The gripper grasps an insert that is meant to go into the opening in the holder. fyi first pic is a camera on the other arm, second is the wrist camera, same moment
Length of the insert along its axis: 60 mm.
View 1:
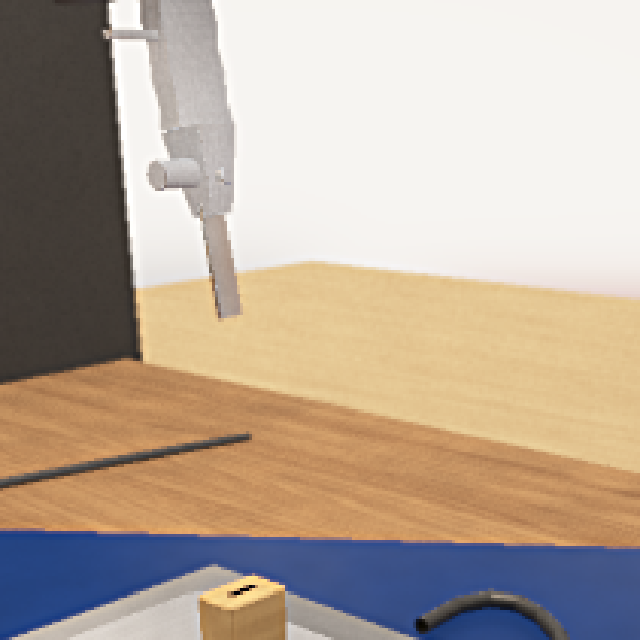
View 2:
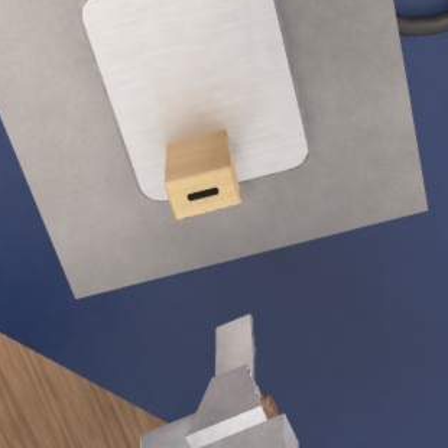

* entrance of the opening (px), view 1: [241, 590]
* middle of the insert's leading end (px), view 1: [230, 317]
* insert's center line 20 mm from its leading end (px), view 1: [207, 184]
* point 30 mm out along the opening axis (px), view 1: [232, 423]
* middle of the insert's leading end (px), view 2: [234, 322]
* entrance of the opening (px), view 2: [203, 194]
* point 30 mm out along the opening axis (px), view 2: [207, 286]
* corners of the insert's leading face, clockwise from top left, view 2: [215, 327], [250, 313], [252, 318], [217, 332]
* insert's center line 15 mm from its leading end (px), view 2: [235, 383]
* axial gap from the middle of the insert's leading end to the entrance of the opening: 46 mm
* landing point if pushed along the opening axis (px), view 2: [220, 170]
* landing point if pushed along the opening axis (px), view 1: [244, 577]

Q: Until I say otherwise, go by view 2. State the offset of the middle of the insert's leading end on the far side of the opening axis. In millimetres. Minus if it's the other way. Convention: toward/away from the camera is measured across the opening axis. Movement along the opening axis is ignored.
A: -5

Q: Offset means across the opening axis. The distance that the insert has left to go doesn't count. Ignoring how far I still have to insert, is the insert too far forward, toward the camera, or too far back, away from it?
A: It's too far forward.

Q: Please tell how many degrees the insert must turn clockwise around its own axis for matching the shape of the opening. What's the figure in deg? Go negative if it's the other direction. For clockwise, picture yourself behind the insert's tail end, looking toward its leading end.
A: 9

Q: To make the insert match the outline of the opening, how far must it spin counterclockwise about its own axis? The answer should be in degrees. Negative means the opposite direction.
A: -9

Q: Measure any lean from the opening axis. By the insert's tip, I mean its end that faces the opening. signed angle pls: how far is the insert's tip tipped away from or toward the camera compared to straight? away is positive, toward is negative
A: +10°

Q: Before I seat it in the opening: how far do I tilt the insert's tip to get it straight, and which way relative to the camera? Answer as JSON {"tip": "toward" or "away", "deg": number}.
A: {"tip": "toward", "deg": 10}
